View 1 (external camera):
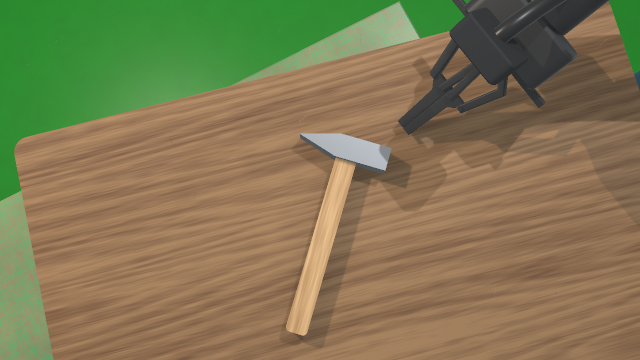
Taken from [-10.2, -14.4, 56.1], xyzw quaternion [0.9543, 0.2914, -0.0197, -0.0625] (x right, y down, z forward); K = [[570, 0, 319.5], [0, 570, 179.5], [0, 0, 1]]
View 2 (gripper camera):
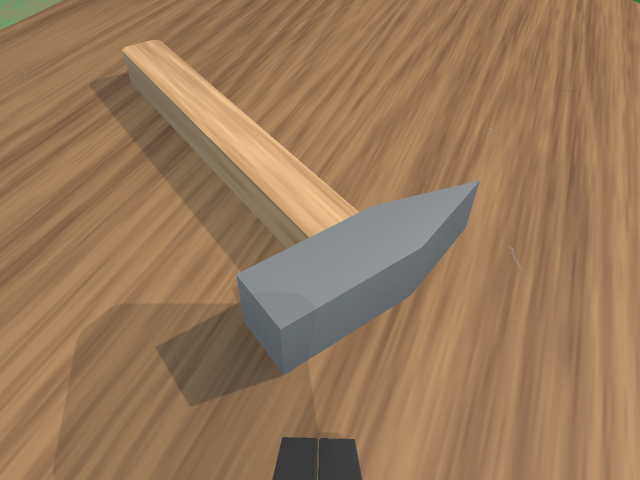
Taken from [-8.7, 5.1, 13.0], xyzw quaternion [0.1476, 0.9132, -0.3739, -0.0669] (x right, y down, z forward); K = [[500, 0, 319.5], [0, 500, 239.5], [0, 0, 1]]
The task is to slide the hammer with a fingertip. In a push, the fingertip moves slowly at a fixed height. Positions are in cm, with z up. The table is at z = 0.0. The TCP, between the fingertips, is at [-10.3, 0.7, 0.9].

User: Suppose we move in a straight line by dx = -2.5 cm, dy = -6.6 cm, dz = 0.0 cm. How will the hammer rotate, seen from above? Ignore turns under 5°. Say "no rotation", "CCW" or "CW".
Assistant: CW

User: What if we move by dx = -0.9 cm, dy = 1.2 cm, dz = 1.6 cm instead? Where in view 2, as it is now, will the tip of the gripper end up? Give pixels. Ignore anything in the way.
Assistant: [380, 466]

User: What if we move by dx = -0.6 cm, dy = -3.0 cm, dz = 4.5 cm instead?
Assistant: [303, 232]
